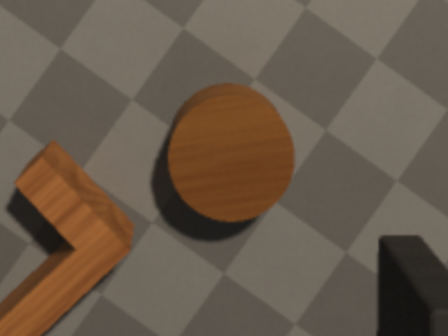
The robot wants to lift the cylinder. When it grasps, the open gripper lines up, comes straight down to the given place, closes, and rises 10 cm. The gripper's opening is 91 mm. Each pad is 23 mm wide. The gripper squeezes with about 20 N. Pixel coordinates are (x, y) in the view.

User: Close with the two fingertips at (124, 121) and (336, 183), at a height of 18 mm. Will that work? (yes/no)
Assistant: yes
